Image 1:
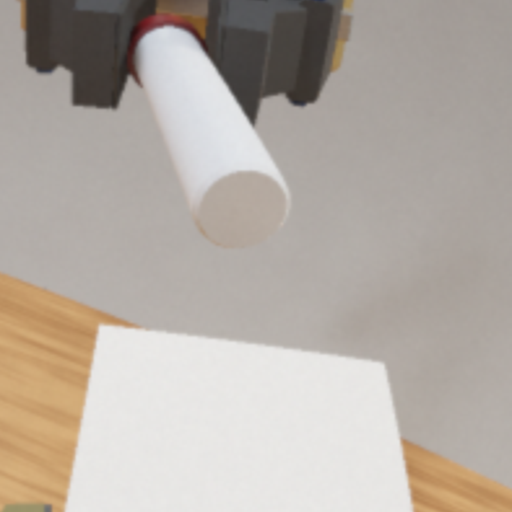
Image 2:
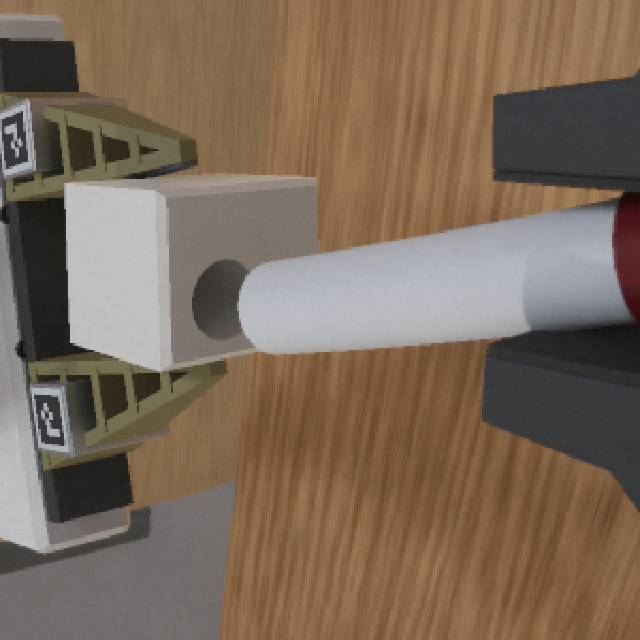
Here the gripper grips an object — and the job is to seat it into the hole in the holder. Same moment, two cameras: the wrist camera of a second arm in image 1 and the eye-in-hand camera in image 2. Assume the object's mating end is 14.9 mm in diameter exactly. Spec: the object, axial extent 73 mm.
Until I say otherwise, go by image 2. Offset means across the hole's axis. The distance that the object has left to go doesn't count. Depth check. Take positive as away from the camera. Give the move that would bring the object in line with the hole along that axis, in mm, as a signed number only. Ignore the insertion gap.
+15.2
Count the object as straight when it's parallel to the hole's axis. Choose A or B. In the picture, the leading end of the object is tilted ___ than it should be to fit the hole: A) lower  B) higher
A
